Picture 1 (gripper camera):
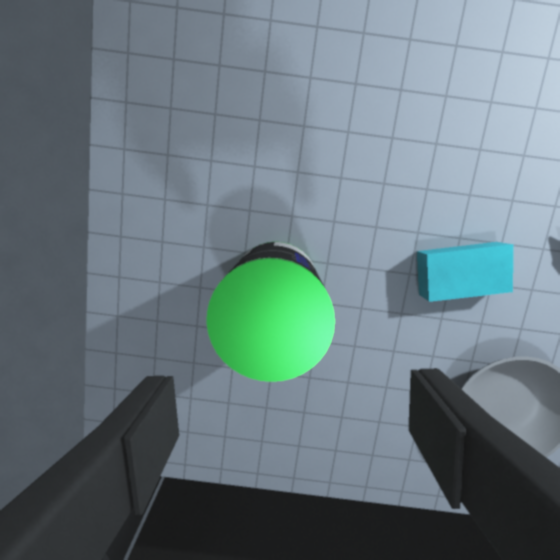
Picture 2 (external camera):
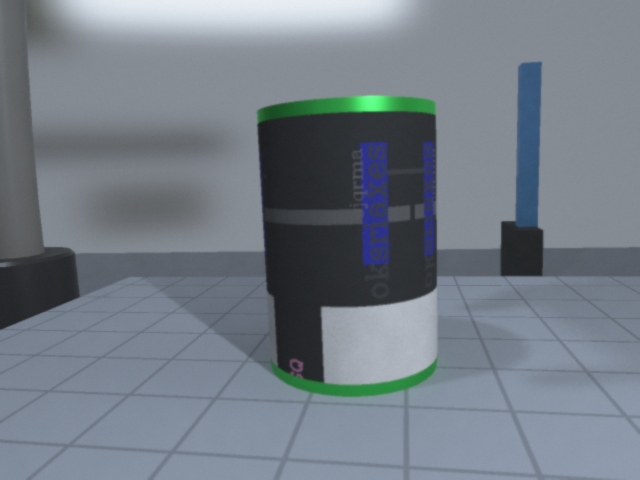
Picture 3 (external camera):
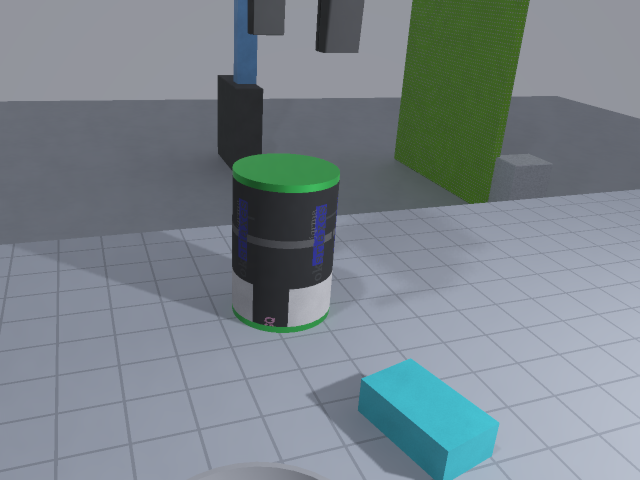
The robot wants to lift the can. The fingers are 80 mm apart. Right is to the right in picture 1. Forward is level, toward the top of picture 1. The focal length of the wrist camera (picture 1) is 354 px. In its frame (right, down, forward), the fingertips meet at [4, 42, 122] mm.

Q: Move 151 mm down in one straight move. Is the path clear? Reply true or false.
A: false

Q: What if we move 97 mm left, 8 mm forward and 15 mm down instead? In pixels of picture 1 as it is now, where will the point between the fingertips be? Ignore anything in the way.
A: [41, 360]

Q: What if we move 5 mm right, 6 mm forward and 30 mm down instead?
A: [302, 351]

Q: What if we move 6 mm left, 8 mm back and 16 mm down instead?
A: [276, 400]

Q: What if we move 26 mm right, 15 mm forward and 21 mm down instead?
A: [358, 341]

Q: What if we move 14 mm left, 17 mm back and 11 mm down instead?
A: [255, 428]

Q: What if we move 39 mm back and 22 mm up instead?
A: [292, 559]

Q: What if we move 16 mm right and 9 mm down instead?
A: [335, 390]
